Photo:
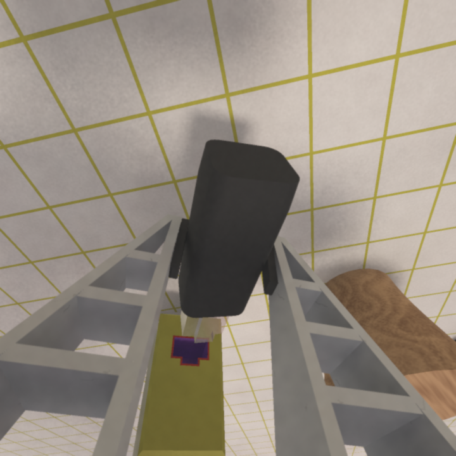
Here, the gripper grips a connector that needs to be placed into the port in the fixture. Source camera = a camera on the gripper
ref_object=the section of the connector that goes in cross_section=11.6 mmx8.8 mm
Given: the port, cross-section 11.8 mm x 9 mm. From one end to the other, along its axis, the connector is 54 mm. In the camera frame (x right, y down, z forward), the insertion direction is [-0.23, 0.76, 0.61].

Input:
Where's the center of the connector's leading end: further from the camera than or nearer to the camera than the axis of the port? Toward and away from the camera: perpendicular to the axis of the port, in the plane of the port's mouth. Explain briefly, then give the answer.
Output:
Tip at (200, 325), port at (190, 347)
Gap along the axis ≈ 20.3 mm
Pushed straight in, it lands at (190, 357)
Its miss has a component of 9.8 px nearer to the camera
Scale that way ≈ 2.85 px/mm
Offset = 9.8 / 2.85 = 3.4 mm
So: nearer

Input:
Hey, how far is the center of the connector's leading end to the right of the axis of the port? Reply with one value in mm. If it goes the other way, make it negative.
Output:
1.0

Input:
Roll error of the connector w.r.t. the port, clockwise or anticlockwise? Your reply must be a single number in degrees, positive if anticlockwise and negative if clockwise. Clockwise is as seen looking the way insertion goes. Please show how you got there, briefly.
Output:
Across its tip, its midline runs from (181, 326) to (219, 323)
Matched to the port, that would run from (181, 323) to (220, 326)
So it's rolled about 9° anticlockwise
So: 9

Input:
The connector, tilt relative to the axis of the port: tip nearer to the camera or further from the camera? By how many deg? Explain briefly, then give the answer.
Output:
Tip at (200, 325)
50 mm back along its center line: (246, 177)
If it were straight, that would be at (245, 177)
The difference has a component of 0.5 px further from the camera
At about 2.49 px/mm, that's 0.5 / 2.49 = 0.2 mm
Its tail end leans asin(0.2 / 50) = 0° that way
So: 0°

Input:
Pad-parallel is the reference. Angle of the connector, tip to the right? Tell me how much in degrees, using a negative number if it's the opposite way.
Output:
0

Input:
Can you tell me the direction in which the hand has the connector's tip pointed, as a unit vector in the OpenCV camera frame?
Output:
[-0.23, 0.76, 0.61]

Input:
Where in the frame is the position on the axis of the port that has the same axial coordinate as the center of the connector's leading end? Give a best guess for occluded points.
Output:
(200, 314)
